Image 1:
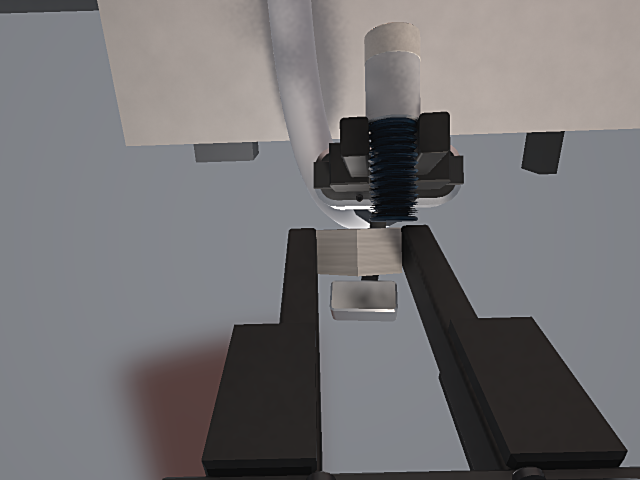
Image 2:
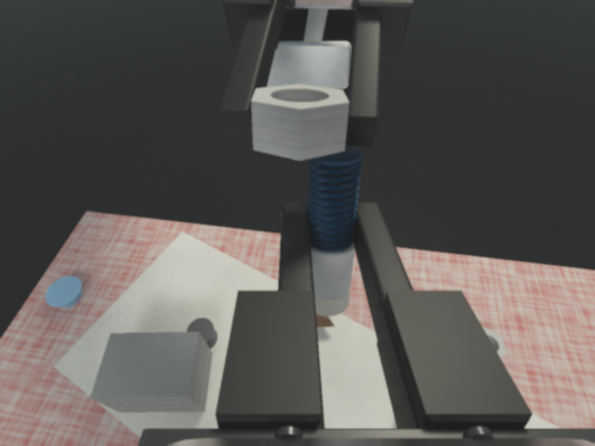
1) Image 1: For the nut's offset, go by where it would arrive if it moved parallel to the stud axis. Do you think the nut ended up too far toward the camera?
Yes
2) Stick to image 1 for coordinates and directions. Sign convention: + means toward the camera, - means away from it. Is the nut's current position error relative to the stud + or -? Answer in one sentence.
The error is +.
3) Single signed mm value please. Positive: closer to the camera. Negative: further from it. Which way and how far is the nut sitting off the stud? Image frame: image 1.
3
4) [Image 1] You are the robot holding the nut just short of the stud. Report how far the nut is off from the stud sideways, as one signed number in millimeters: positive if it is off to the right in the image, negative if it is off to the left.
-14 mm
